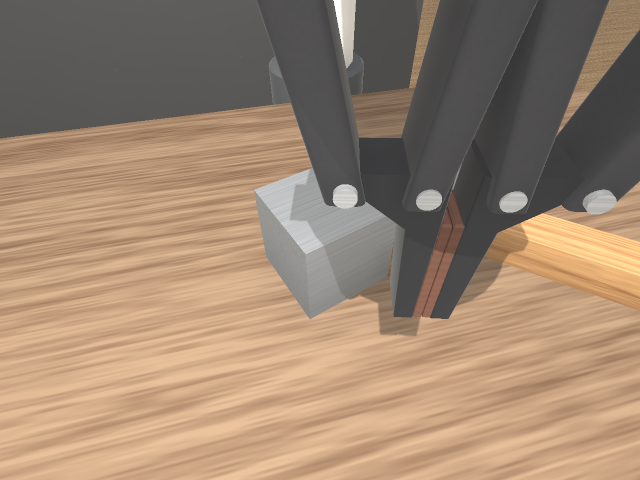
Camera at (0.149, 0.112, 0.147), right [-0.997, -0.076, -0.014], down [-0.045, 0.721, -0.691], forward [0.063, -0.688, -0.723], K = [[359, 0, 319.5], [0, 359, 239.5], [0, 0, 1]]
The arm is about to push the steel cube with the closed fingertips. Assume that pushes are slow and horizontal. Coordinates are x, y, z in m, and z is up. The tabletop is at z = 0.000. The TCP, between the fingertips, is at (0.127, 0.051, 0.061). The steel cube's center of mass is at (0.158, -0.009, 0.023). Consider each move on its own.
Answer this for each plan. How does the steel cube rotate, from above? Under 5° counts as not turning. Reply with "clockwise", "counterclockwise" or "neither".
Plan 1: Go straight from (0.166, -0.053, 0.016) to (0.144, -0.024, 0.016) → clockwise
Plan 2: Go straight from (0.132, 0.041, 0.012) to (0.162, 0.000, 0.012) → clockwise
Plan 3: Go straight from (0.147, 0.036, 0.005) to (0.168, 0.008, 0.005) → clockwise
